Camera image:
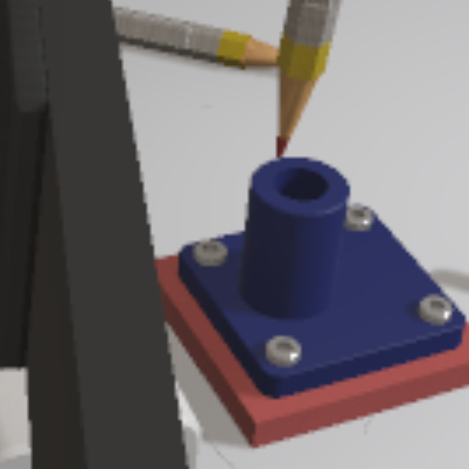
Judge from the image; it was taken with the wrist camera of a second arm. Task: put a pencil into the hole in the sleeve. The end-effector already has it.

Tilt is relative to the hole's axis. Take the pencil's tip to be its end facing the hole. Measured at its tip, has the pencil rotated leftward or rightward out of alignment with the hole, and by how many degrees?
Leftward, 5°
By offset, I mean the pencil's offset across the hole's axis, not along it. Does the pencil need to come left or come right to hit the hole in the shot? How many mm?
Right, 4.6 mm
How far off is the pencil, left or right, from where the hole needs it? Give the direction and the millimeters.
4.6 mm left
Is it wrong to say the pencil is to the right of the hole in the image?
Yes
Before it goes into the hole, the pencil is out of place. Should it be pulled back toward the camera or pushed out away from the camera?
Pushed out
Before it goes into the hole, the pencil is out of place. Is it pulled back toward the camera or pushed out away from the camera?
Pulled back
